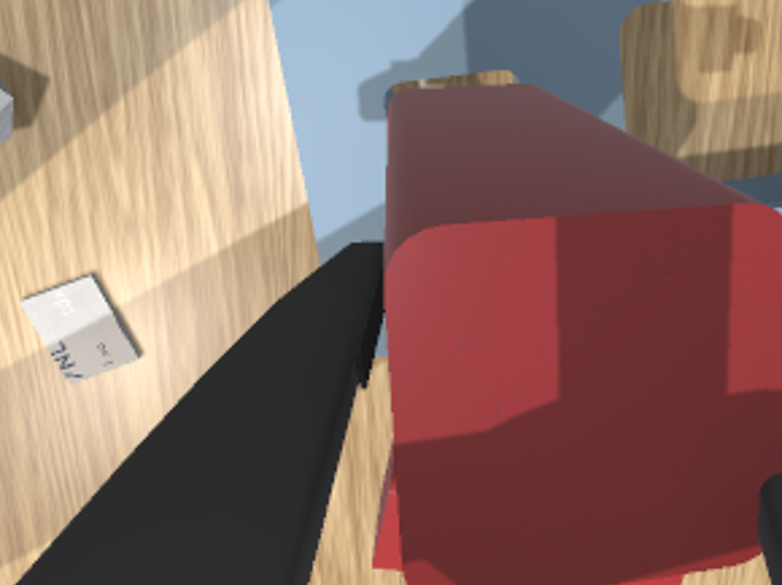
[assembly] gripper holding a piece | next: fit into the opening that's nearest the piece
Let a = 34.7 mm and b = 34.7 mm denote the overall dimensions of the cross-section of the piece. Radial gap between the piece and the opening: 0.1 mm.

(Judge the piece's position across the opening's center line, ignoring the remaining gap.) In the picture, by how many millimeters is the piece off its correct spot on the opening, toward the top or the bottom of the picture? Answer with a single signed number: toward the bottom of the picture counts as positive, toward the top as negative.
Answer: -2.4 mm
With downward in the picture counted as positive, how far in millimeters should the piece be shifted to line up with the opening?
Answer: +2.4 mm
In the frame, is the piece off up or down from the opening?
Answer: up
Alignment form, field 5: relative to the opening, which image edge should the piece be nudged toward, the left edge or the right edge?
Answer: Left edge
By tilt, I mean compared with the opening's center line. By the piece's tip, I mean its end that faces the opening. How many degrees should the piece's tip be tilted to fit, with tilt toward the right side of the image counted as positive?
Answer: 4°
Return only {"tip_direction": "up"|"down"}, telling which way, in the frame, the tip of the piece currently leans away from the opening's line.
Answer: {"tip_direction": "down"}
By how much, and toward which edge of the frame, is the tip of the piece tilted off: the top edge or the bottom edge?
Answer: 4° toward the bottom edge
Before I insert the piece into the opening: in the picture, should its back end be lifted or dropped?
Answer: Dropped
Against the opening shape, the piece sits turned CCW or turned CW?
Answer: CW
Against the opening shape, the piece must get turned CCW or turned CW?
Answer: CCW
